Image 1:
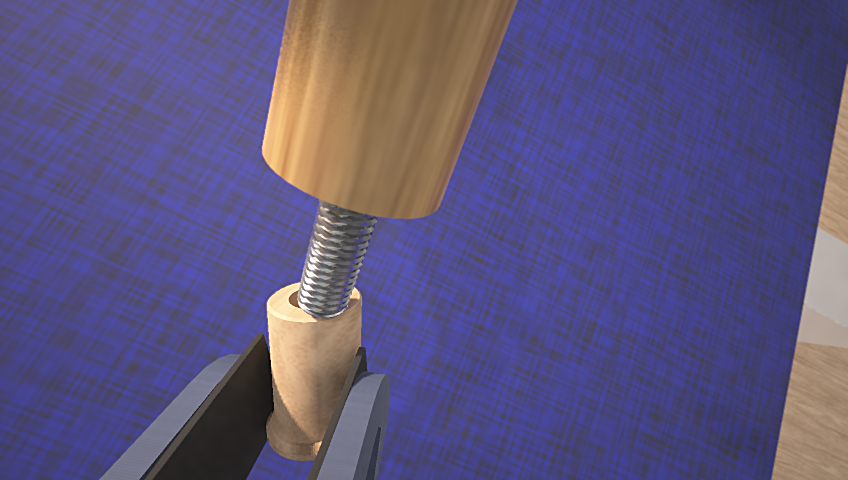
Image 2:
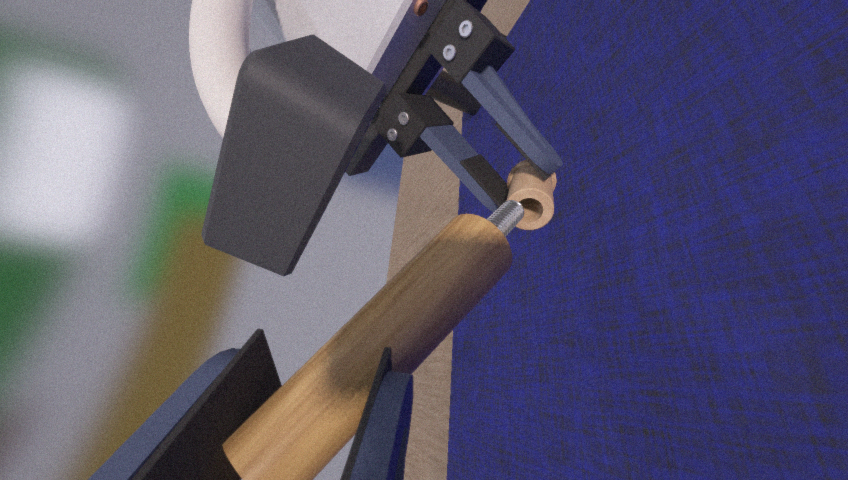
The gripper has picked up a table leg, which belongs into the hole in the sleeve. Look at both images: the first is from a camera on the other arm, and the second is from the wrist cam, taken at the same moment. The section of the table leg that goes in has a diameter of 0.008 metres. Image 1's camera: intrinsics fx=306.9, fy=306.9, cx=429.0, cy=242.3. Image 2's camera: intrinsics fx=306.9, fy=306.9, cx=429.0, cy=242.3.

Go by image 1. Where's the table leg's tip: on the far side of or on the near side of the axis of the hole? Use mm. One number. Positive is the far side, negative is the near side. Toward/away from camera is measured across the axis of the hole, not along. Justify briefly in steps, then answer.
Image 1: leading end at (323, 300), hole at (316, 296)
Image 2: leading end at (513, 210), hole at (528, 210)
Let g be the gap along the axis, d the offset away from image 1's camera, and s the offset to the right in image 1
s ≈ 1.0 mm
In image 1 it looks -0.7 mm out along the axis: 0.9 g + 0.44 d = -0.7
In image 2 it looks -4.8 mm across the axis (right is positive): 0.94 d - 0.33 s = -4.8
Solving: g = 1.5 mm, d = -4.8 mm
=> -4.8
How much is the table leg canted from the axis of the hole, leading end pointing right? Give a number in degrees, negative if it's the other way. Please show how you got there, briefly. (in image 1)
Leading end at (323, 300)
30 mm back along its center line: (376, 114)
If it were straight, that would be at (320, 97)
The difference has a component of 50.2 px right
At about 8.43 px/mm, that's 50.2 / 8.43 = 6.0 mm
Its rear end leans asin(6.0 / 30) = 12° that way, so its leading end points left
=> -12
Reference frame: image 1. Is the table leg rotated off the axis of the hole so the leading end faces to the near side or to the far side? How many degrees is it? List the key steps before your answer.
If it were straight, the table leg would be seen about 63° from end-on
It's seen about 45° from end-on
Its rear end leans 63 - 45 = 18° to the near side, so its leading end points to the far side
=> 18° to the far side
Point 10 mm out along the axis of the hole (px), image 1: (315, 241)
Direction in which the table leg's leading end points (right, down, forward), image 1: [-0.37, 0.80, 0.48]
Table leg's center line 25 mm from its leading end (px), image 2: (473, 251)
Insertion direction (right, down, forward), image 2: [0.29, -0.53, 0.80]
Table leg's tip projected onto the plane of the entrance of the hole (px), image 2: (514, 208)
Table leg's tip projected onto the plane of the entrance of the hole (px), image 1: (323, 309)
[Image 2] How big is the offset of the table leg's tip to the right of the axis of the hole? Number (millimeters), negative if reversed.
-4.8
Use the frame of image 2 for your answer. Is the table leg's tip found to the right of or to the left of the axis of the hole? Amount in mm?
4.8 mm left
